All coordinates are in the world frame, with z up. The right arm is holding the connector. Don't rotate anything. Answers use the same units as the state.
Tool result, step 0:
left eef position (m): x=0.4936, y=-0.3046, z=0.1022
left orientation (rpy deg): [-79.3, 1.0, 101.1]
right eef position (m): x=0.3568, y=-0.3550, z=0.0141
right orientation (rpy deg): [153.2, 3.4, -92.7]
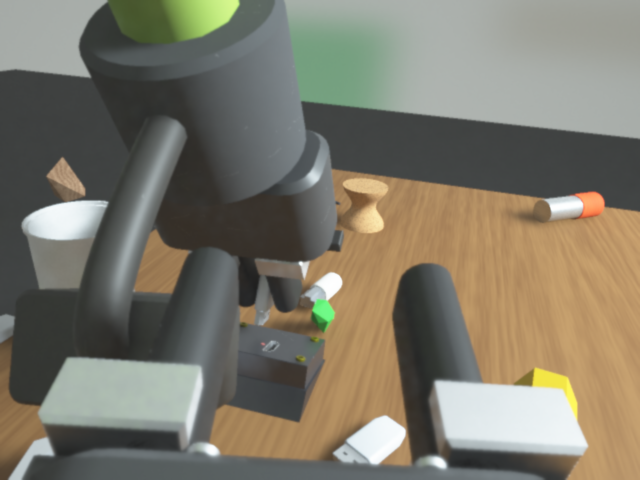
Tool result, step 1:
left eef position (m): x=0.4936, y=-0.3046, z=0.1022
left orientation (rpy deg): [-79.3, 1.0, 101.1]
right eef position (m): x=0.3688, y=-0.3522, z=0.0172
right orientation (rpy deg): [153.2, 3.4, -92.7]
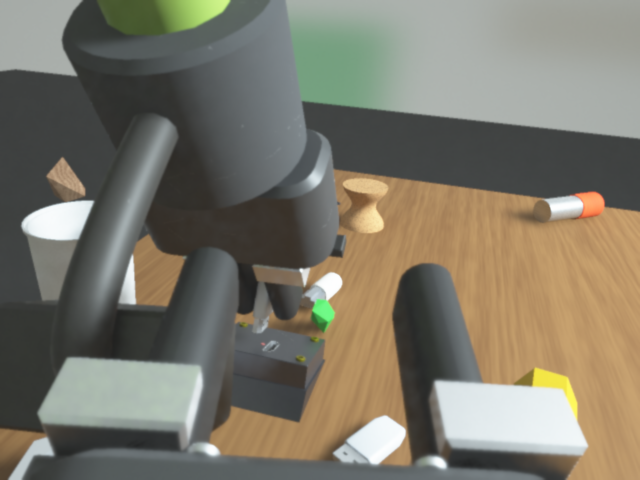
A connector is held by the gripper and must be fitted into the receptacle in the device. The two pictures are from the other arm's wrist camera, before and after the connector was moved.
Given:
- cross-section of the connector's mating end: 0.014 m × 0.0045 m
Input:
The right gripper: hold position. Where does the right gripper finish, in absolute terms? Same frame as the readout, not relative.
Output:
x=0.3688, y=-0.3522, z=0.0172
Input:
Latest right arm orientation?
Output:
[153.2, 3.4, -92.7]
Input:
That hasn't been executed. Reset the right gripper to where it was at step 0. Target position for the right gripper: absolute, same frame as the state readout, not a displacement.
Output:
x=0.3568, y=-0.3550, z=0.0141
